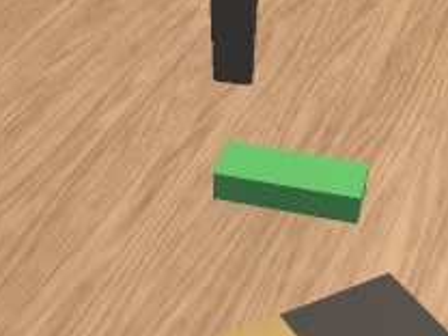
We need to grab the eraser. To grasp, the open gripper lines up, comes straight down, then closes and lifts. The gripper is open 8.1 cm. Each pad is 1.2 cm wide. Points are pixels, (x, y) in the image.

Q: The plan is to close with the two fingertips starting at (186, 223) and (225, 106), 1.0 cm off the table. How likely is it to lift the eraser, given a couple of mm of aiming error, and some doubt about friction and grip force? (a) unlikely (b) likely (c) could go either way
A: a
